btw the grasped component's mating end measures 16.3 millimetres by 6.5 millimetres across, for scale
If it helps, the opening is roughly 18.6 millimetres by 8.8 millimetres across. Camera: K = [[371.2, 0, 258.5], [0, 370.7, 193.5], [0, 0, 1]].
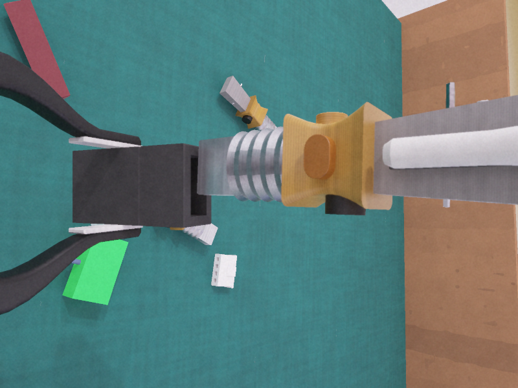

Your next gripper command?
Swing the grasped component's back end 13° further from the camera, pivoting on its tip. Turn it 3° anticlockwise, as seen from its back end. Shift the grasped component 5 mm toward the bottom of the picture. Then slide it straight in.
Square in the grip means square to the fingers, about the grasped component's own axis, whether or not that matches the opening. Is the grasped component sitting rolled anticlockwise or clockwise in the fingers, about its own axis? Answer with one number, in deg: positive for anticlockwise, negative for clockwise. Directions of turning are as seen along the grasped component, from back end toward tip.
-3
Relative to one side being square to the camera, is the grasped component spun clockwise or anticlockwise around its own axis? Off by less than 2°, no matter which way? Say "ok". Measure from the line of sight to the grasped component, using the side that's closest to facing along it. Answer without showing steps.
clockwise
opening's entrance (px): (198, 186)
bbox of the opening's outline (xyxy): [190, 154, 206, 216]
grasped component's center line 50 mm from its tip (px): (361, 160)
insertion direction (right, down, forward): [-0.91, 0.00, 0.42]
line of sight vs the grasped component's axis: 44°
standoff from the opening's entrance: 3 mm
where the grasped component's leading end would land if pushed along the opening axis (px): (198, 168)
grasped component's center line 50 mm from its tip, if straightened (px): (374, 162)
